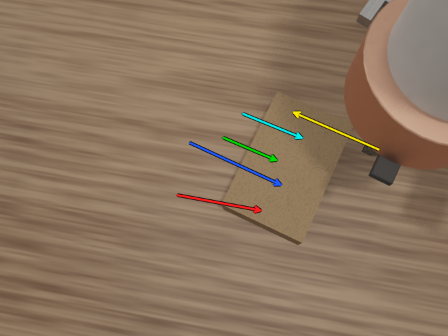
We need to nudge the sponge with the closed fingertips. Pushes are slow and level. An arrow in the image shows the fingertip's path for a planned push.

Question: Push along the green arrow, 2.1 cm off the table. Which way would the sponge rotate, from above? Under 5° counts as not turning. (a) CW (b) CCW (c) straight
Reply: c
